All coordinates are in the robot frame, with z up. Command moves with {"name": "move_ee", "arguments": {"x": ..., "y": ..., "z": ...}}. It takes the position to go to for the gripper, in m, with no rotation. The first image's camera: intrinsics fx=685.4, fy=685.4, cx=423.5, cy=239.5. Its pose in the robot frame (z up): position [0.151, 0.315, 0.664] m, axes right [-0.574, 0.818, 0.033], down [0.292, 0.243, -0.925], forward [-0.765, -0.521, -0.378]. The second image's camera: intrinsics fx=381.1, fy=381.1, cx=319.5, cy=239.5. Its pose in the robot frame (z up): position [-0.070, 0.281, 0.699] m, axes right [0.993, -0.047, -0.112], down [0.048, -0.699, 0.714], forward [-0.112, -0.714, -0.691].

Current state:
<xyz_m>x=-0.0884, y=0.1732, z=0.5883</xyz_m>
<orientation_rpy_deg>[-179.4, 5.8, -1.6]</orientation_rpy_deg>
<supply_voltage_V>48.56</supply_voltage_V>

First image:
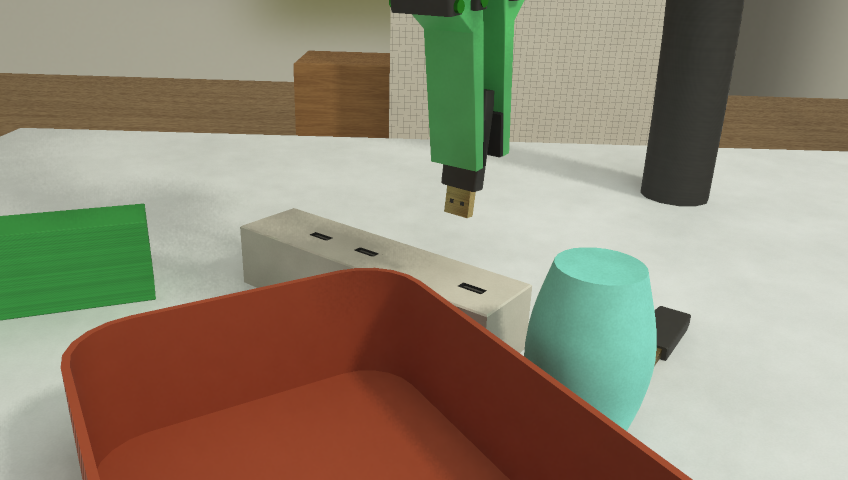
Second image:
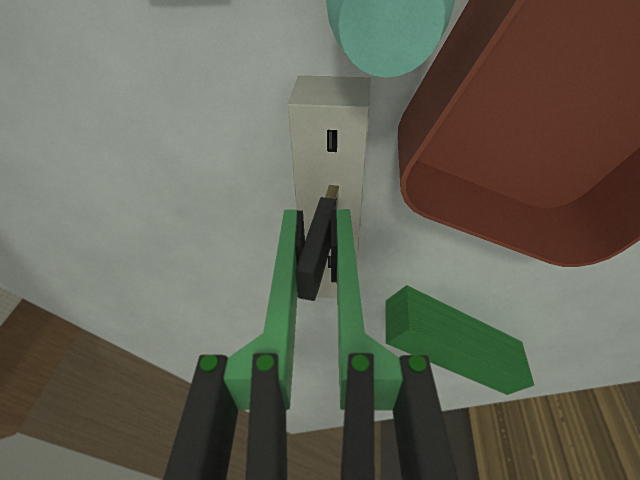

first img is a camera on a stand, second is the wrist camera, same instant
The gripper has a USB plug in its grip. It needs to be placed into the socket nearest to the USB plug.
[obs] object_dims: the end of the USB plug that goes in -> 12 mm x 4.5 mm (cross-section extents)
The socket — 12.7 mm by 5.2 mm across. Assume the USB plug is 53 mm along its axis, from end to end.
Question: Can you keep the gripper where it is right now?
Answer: {"name": "move_ee", "arguments": {"x": -0.0884, "y": 0.1732, "z": 0.5883}}
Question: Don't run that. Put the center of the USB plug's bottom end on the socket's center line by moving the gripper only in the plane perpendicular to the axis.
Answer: {"name": "move_ee", "arguments": {"x": -0.0921, "y": 0.1803, "z": 0.5883}}
